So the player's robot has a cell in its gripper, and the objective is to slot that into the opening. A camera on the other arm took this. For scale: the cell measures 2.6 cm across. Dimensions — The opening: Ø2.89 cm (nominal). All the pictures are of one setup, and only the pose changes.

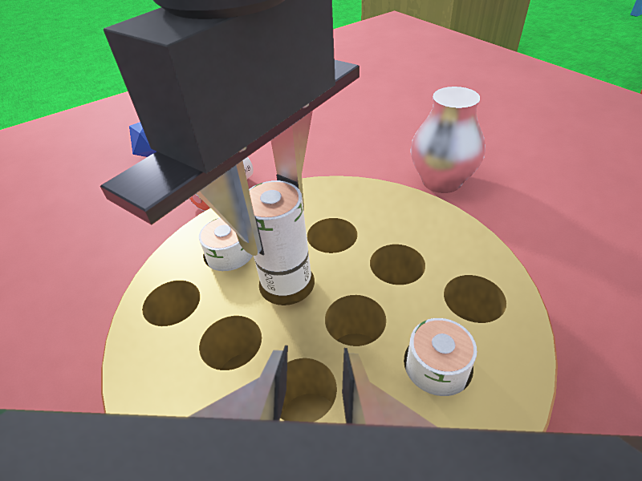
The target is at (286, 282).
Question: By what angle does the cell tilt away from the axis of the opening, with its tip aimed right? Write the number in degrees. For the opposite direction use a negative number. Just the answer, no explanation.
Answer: 0.0

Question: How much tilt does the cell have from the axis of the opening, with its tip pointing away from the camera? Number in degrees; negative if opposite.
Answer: 0.0

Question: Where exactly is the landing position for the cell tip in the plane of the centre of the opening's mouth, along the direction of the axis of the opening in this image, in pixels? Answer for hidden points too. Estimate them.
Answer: (286, 282)

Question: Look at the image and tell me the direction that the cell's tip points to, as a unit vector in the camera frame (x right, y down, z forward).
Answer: [0.06, 0.71, 0.70]

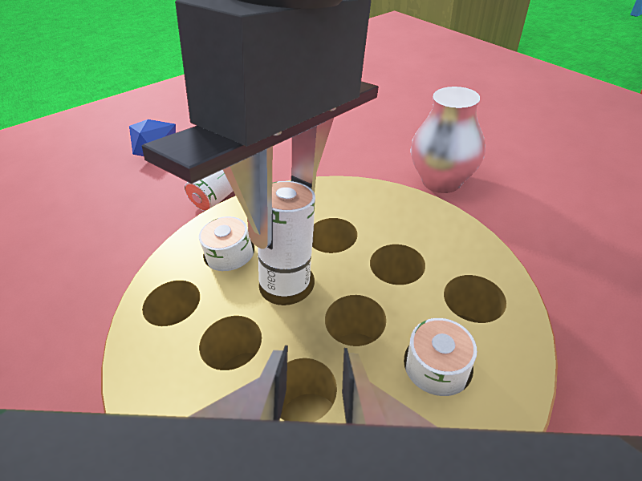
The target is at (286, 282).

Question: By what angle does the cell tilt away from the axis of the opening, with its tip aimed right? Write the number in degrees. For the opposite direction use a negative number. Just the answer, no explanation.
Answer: -8.8

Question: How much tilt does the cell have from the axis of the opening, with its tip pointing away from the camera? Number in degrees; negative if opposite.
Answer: -5.7

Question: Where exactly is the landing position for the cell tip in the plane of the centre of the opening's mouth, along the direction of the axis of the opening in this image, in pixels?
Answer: (284, 281)

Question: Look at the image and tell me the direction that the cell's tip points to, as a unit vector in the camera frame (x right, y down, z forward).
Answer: [-0.07, 0.79, 0.61]

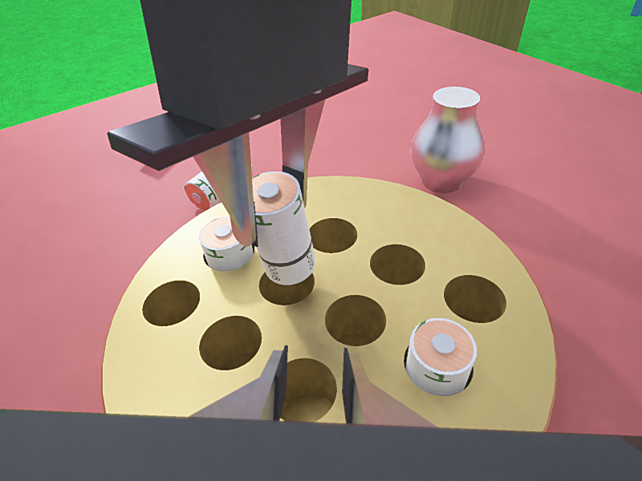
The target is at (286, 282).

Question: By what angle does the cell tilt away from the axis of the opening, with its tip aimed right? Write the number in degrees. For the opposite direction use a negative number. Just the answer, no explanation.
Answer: 4.4

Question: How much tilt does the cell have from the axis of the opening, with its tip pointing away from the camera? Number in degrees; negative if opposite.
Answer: 4.6

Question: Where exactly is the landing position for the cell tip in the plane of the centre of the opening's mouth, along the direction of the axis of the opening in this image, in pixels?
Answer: (292, 277)

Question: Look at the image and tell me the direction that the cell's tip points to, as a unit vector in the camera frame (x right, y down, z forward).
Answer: [0.12, 0.64, 0.76]

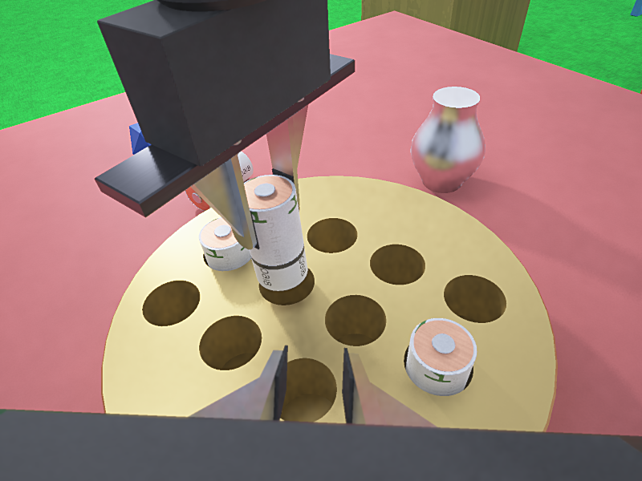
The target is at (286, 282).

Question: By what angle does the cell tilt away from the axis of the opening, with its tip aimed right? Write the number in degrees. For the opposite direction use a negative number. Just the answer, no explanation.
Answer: 0.8

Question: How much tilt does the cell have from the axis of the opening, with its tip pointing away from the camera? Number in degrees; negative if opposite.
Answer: -1.9

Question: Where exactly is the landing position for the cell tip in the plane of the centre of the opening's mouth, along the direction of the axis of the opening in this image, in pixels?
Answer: (283, 280)

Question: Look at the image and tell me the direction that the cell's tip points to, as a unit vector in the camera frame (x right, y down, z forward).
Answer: [0.08, 0.73, 0.68]

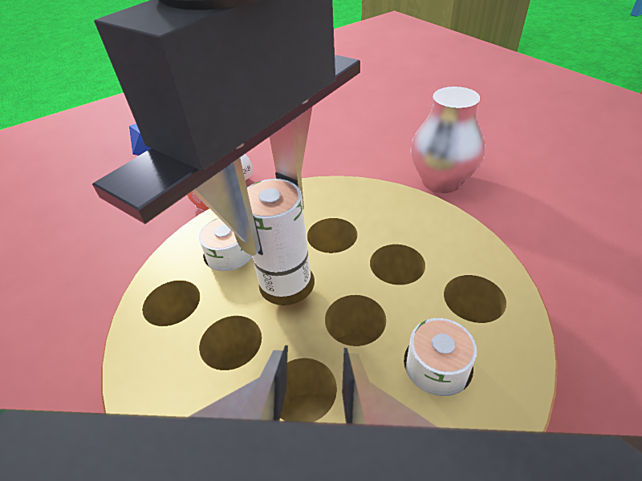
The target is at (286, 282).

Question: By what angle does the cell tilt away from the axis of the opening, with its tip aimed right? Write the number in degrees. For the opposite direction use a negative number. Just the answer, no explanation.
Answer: -0.2

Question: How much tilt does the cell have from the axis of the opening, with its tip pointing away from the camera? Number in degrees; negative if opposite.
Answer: -0.2

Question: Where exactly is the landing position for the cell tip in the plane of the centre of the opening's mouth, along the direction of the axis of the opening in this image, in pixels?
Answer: (286, 287)

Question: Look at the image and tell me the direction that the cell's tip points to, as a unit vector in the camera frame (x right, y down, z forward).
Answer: [0.06, 0.71, 0.70]

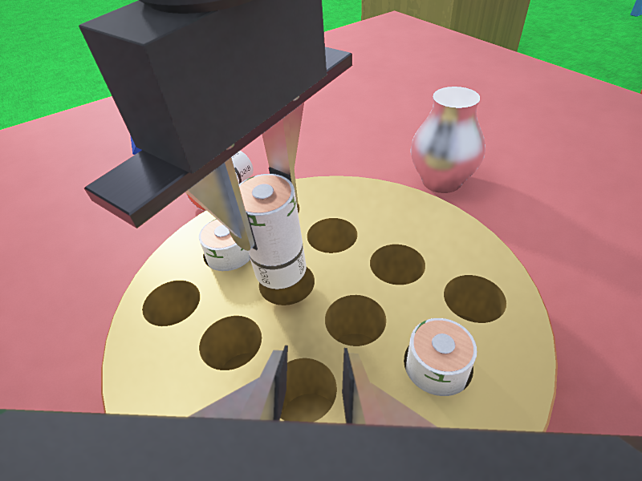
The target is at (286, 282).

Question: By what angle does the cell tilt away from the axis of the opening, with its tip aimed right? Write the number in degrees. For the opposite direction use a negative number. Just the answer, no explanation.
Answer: 1.2

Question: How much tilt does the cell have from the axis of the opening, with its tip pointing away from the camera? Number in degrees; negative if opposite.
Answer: 2.6

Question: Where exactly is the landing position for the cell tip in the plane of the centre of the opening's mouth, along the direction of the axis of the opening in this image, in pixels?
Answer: (282, 280)

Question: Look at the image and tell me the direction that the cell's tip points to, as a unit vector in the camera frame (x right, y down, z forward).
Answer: [0.07, 0.67, 0.74]

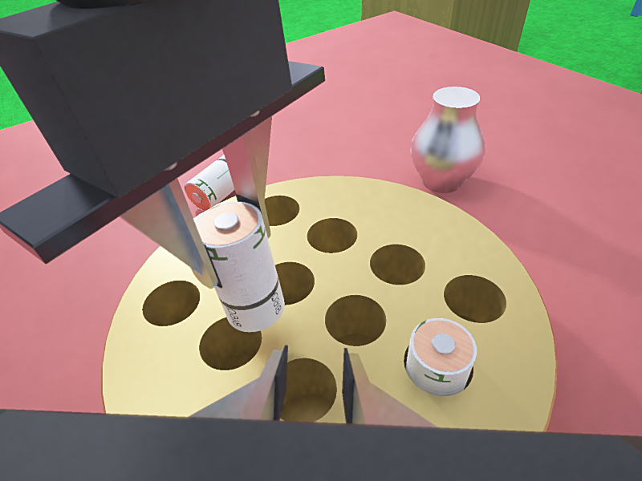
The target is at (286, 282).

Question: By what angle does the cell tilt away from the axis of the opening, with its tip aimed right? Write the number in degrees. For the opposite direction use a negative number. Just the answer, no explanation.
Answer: 2.0

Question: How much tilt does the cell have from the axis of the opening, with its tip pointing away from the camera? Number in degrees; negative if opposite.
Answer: -2.8

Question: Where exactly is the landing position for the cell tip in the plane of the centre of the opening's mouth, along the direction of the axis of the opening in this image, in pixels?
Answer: (261, 327)

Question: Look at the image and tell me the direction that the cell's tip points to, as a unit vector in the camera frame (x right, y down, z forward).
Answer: [0.11, 0.73, 0.67]
